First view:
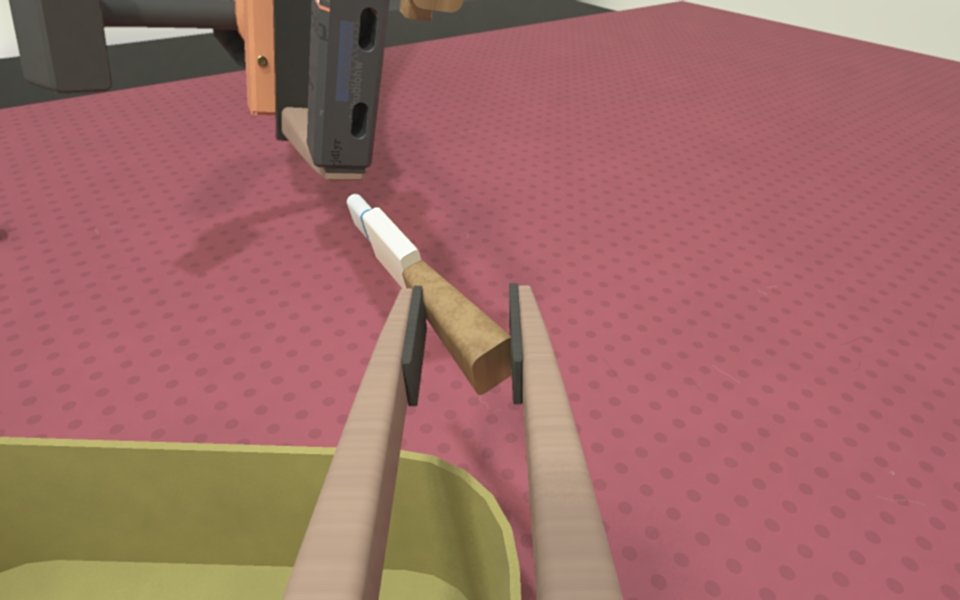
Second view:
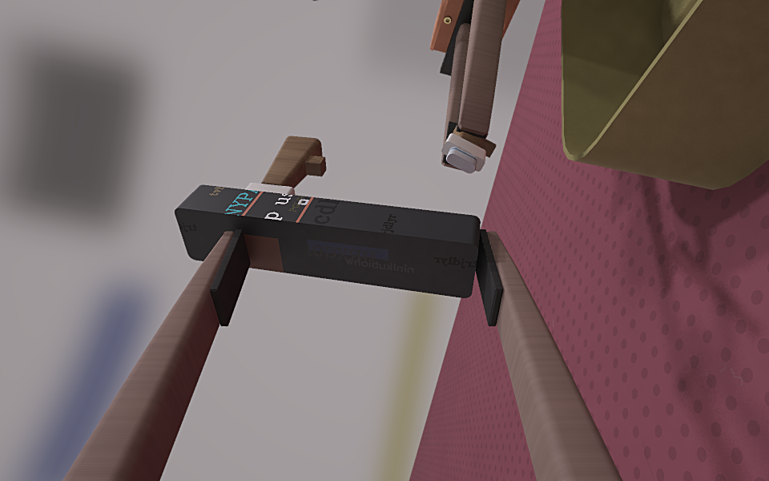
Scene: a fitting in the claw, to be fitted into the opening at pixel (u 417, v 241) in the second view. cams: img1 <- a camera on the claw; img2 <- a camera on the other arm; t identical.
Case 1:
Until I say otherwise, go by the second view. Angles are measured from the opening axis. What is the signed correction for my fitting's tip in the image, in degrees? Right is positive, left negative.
3°

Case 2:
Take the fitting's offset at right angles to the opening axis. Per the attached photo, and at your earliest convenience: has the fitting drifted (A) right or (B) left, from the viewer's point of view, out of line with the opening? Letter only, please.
A

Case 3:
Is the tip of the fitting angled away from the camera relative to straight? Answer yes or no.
no

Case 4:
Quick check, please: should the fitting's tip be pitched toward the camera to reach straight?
No

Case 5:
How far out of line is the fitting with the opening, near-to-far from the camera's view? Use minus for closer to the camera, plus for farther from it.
-9.5 mm

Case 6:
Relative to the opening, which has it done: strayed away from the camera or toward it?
toward

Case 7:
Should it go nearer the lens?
No
